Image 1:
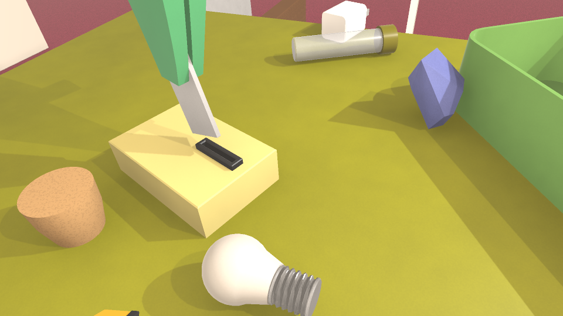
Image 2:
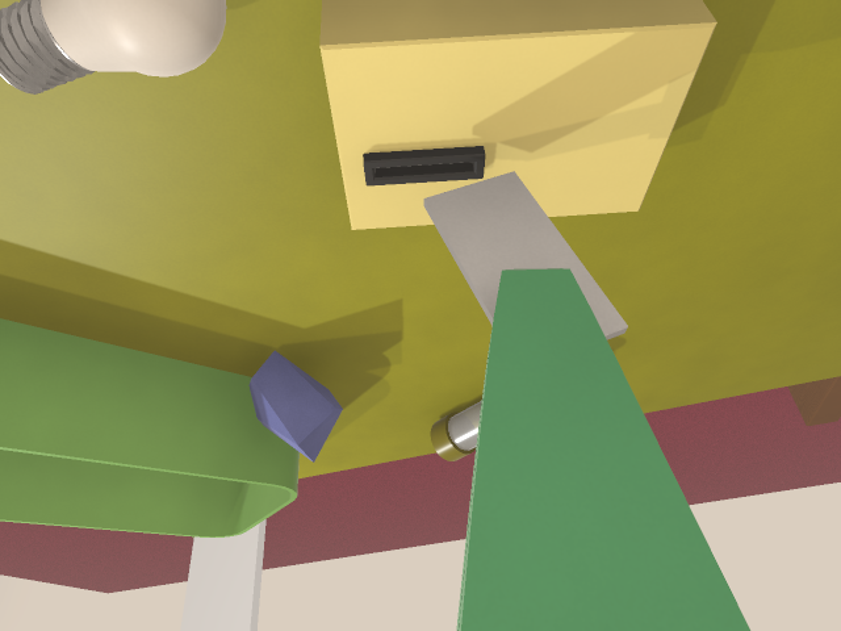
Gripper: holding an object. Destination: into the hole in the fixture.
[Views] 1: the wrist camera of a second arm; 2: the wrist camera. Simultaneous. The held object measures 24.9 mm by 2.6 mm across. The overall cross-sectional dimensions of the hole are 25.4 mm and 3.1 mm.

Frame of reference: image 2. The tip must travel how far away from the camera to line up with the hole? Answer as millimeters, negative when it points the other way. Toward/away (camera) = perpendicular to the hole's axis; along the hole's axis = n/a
-3.1
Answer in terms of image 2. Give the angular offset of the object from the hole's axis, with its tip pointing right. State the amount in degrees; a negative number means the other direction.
-18
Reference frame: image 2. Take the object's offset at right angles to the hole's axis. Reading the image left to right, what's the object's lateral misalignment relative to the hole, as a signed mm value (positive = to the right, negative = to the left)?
+10.5 mm
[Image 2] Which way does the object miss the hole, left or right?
right
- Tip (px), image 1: [206, 134]
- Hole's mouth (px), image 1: [218, 150]
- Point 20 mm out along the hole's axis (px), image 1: [211, 120]
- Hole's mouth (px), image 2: [424, 171]
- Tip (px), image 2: [469, 187]
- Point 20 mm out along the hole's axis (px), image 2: [431, 229]
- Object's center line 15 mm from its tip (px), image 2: [495, 228]
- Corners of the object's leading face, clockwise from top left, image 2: [423, 198], [514, 170], [512, 178], [423, 205]
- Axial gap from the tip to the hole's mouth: 5.1 mm
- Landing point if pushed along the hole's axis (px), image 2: [466, 174]
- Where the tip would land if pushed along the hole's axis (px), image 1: [207, 141]
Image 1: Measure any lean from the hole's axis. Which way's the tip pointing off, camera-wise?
Toward the camera.
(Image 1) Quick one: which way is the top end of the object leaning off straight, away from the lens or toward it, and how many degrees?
Away from the lens, 15°
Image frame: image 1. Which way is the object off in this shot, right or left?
It's off to the left.
